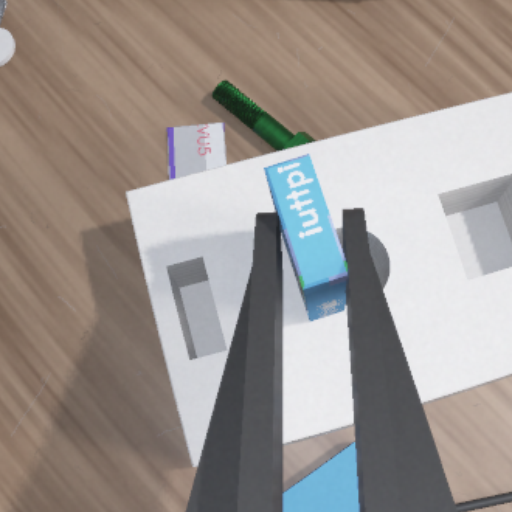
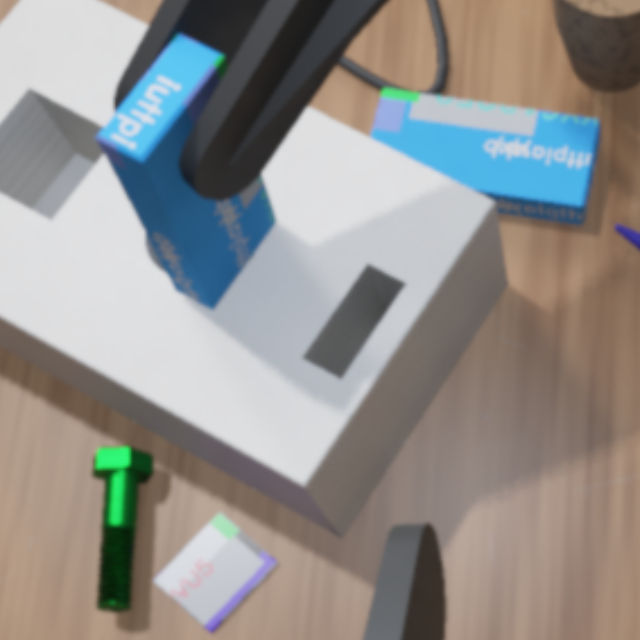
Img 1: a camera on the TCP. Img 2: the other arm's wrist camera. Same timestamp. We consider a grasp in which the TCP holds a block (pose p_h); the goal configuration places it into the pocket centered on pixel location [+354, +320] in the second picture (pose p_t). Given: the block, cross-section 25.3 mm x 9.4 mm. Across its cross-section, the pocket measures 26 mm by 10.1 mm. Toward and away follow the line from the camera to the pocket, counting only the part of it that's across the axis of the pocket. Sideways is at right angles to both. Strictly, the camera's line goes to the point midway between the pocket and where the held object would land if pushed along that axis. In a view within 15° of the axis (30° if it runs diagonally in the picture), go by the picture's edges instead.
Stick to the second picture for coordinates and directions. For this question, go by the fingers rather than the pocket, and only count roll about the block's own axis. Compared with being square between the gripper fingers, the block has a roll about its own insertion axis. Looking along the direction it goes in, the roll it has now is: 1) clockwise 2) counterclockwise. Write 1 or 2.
2
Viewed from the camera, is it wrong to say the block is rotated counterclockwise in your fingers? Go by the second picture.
No
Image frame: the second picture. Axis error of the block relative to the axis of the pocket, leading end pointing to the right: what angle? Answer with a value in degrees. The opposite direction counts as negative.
-4
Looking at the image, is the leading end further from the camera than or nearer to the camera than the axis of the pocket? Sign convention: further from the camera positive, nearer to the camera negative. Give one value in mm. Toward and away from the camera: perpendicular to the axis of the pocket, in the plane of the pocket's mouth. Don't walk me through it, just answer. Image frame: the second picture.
26
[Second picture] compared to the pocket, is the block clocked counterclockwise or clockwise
counterclockwise
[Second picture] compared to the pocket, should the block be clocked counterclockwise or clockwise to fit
clockwise
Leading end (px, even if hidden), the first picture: (312, 271)
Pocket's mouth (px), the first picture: (196, 307)
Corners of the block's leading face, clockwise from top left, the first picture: (283, 233), (313, 223), (341, 309), (311, 319)
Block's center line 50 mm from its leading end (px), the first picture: (307, 227)
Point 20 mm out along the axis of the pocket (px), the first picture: (186, 291)
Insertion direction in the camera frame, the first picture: [0.01, 0.30, 0.95]
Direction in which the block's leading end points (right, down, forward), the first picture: [0.06, 0.24, 0.97]
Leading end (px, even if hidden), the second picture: (227, 257)
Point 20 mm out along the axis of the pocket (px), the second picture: (335, 275)
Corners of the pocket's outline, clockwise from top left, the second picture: (367, 262), (406, 283), (341, 379), (301, 358)
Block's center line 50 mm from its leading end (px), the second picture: (169, 117)
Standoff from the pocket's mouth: 1 mm
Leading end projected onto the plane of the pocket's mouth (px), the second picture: (228, 259)
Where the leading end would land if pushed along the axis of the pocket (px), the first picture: (312, 271)
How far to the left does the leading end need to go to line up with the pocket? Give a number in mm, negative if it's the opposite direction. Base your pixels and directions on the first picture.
30
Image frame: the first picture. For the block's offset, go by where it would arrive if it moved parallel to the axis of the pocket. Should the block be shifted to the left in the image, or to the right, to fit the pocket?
It should be shifted to the left.
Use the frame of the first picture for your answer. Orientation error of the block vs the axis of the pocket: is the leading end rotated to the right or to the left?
Right
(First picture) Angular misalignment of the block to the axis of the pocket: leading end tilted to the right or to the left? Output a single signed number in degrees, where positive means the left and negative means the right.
-3
